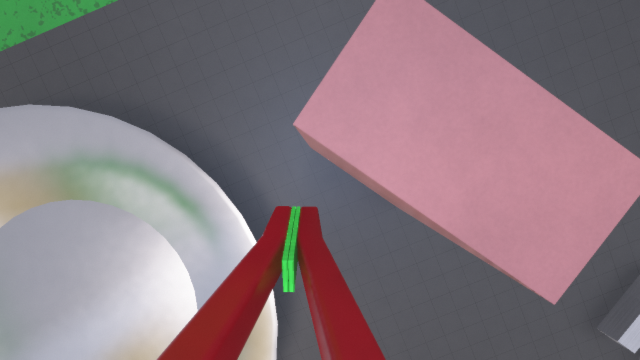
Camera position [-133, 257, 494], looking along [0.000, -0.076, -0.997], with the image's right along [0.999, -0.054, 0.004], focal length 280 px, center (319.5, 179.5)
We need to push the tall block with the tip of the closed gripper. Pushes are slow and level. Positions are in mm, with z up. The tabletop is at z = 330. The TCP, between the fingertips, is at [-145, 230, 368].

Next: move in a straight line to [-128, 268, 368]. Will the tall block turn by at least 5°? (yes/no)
yes
